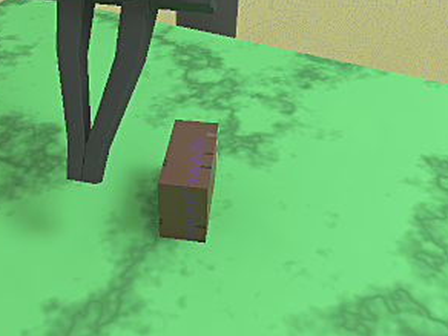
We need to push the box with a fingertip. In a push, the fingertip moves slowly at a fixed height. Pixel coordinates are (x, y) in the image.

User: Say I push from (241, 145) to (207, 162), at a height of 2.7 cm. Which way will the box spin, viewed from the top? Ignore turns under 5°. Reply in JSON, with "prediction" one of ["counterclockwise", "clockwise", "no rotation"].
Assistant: {"prediction": "counterclockwise"}
